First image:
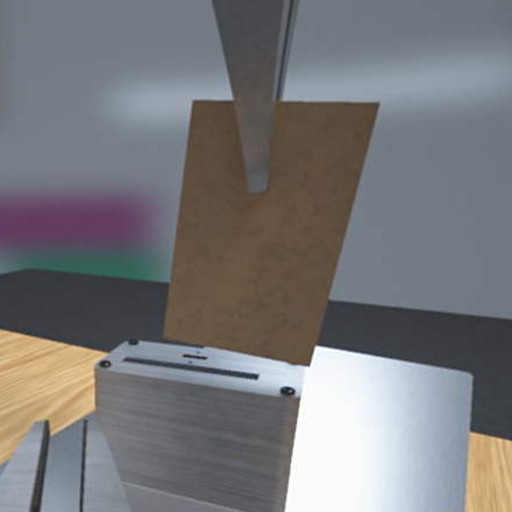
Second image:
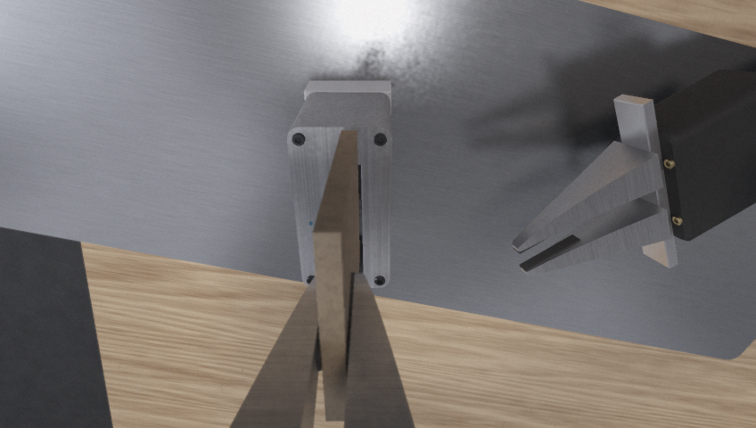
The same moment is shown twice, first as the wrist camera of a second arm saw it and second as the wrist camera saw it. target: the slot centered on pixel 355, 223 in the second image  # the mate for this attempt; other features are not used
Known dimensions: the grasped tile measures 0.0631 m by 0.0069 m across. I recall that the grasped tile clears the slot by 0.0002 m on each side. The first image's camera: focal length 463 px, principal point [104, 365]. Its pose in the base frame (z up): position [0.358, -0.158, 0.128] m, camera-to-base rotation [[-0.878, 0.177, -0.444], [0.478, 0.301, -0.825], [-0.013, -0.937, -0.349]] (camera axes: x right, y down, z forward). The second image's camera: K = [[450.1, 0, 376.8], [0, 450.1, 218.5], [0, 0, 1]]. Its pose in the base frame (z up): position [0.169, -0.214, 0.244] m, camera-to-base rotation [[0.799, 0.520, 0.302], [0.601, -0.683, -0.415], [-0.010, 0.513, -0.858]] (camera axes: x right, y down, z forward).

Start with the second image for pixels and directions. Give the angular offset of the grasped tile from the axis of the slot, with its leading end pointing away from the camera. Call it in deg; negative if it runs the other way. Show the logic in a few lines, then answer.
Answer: If it were straight, the grasped tile would be seen about 28° from end-on
It's seen about 23° from end-on
Its tail end leans 28 - 23 = 5° closer to the camera, so its leading end points farther from the camera
Answer: 5
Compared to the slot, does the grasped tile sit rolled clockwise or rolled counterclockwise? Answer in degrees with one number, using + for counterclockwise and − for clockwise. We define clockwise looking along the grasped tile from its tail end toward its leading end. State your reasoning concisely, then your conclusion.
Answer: Across its leading end, its midline runs from [343, 198] to [358, 198]
Matched to the slot, that would run from [343, 198] to [358, 198]
So it's rolled about 0°
Answer: 0
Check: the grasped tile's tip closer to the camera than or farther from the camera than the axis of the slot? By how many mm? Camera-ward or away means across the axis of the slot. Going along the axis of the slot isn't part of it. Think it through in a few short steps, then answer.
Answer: The second image: leading end at [351, 198], slot at [355, 223]
The first image: leading end at [233, 349], slot at [186, 367]
Let g be the gap along the axis, d the offset away from the second image's camera, and s the offset to the right in the second image
s ≈ -3.2 mm
In the second image it looks -11.4 mm out along the axis: 0.52 g + 0.85 d + 0.01 s = -11.4
In the first image it looks 8.8 mm out along the axis: 0.94 g + 0.13 d - 0.33 s = 8.8
Solving: g = 11.0 mm, d = -20.1 mm
Answer: Closer, 20.1 mm
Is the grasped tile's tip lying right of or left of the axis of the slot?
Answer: Left
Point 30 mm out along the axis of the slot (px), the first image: [190, 303]
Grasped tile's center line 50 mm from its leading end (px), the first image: [256, 232]
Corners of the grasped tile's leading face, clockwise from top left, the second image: [341, 130], [357, 130], [359, 257], [345, 257]
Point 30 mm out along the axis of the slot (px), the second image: [351, 258]
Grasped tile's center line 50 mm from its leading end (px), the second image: [343, 252]
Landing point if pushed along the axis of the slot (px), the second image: [352, 187]
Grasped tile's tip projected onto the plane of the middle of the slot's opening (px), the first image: [231, 372]
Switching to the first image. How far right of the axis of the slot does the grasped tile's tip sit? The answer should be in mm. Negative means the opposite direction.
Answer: 20.1
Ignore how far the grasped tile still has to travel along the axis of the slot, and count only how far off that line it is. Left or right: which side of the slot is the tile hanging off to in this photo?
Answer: right
